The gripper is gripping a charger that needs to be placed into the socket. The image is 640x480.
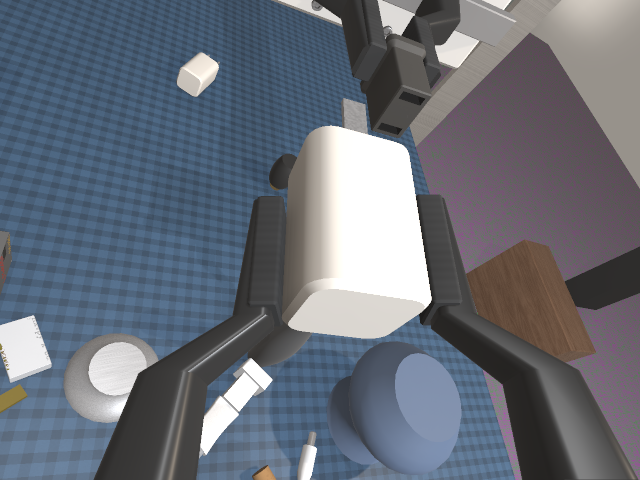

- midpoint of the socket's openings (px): (400, 114)
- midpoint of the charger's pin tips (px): (344, 119)
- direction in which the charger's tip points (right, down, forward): [0.00, -0.85, 0.53]
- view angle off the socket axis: 44°
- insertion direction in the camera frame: [-0.04, -0.86, 0.52]
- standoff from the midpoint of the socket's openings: 9.2 mm
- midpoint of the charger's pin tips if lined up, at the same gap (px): (404, 136)
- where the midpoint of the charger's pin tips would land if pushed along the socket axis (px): (341, 97)
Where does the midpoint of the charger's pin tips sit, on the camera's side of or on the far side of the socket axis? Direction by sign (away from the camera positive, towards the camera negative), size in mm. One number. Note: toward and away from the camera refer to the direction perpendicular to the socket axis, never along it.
-10.9
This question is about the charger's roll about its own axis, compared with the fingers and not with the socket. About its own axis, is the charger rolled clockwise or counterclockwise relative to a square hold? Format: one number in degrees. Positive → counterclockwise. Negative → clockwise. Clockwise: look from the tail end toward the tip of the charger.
-20
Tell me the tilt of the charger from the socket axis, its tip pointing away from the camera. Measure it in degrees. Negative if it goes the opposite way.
+1
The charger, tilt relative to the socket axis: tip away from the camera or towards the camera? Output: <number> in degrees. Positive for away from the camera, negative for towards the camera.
+1
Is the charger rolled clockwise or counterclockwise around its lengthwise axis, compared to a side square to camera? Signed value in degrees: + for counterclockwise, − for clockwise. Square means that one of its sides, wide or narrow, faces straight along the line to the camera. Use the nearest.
-24
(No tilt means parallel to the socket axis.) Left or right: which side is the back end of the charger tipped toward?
Left
